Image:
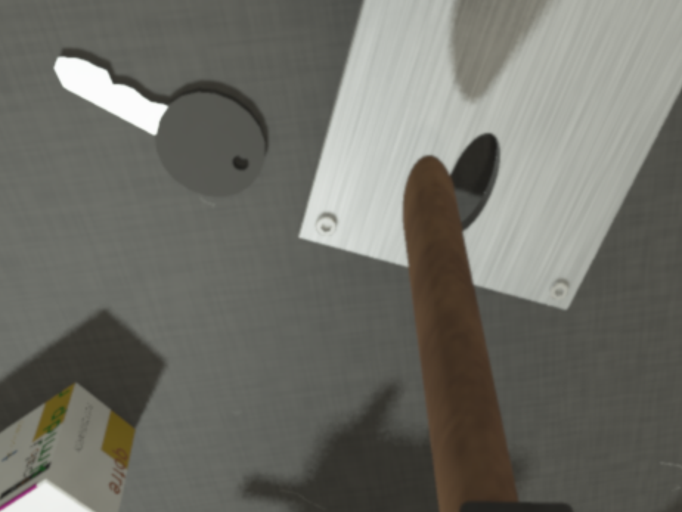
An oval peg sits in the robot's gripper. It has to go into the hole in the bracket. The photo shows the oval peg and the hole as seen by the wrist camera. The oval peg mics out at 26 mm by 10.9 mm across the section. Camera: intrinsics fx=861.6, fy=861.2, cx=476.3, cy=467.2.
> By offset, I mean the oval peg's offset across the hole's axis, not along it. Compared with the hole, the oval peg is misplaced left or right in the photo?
Left

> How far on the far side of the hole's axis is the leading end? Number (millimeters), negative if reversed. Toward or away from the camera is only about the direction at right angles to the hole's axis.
-14.2

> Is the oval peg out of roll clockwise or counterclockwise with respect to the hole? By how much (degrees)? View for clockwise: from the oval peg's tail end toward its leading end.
counterclockwise, 21°

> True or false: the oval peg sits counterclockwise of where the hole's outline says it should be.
True.

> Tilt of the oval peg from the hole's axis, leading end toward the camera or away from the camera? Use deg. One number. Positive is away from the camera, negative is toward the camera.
-6

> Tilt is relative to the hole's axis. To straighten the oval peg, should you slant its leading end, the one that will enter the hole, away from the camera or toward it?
away

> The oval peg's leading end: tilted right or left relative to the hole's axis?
right

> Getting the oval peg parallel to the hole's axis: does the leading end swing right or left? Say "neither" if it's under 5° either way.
neither
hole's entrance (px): (470, 185)
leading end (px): (429, 215)
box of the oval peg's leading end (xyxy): [402, 156, 456, 268]
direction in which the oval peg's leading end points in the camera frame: [-0.13, -0.75, 0.65]
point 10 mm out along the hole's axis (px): (476, 204)
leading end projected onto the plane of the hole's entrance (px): (411, 142)
